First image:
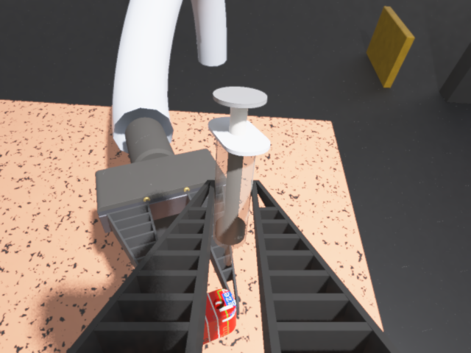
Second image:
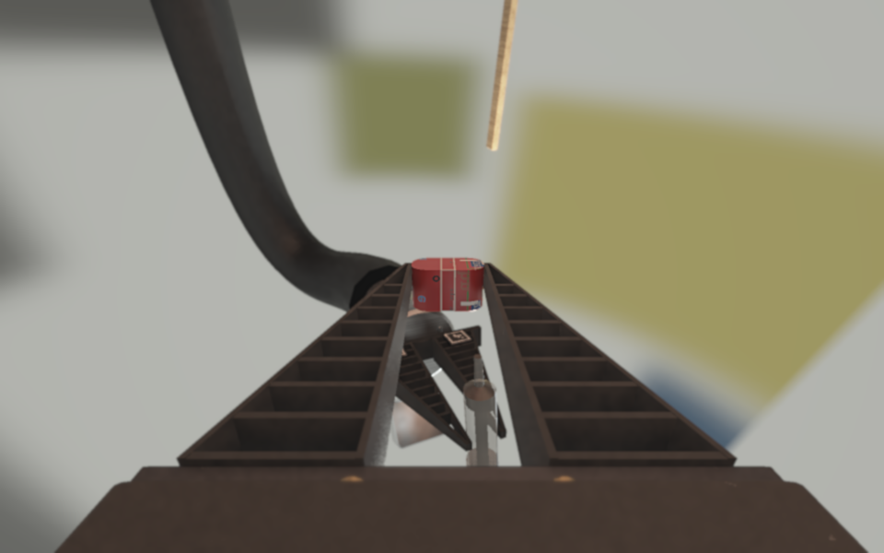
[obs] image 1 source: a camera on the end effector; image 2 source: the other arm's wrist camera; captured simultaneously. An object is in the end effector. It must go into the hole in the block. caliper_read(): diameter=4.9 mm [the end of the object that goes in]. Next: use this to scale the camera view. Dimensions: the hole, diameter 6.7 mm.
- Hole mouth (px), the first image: (218, 303)
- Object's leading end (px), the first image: (227, 262)
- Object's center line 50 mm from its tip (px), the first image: (233, 187)
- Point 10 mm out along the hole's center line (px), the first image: (218, 292)
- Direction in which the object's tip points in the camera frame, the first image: [-0.06, 0.84, 0.55]
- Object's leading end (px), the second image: (478, 356)
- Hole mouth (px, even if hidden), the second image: (461, 303)
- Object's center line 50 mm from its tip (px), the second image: (481, 436)
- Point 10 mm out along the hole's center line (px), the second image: (461, 322)
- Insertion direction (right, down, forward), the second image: [0.00, -0.94, -0.34]
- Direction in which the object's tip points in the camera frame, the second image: [-0.08, -0.93, -0.36]
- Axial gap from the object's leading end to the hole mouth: 26 mm
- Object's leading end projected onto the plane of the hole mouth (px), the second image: (479, 307)
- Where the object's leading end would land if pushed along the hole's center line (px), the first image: (229, 292)

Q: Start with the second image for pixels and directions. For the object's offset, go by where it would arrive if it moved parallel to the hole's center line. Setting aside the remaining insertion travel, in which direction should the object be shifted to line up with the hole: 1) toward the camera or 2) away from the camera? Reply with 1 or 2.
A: 2

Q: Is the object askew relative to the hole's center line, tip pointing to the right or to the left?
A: Left

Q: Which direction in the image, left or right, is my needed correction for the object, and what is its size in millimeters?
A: Left, 8 mm

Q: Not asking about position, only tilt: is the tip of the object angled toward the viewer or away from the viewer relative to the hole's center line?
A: Toward

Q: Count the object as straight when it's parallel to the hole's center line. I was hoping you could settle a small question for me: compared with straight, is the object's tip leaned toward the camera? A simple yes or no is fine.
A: Yes
